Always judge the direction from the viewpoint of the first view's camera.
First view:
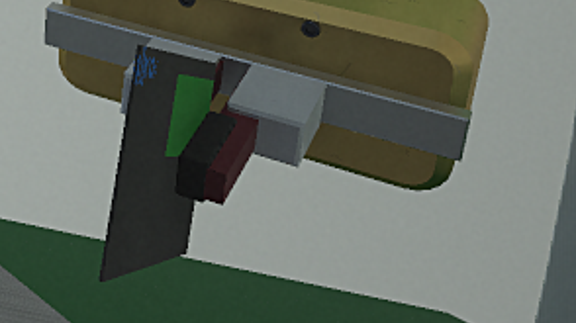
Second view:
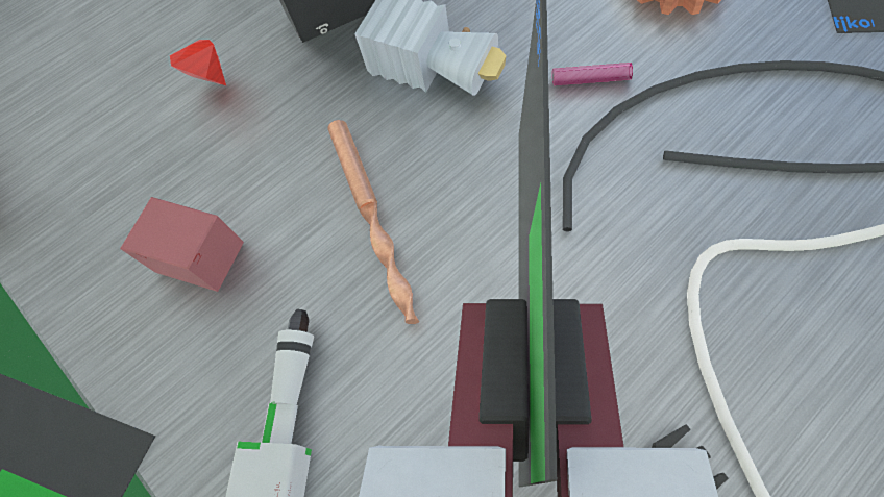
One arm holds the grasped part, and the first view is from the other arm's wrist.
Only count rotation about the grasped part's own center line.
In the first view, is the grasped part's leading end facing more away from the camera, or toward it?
toward

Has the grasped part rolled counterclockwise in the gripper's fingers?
yes
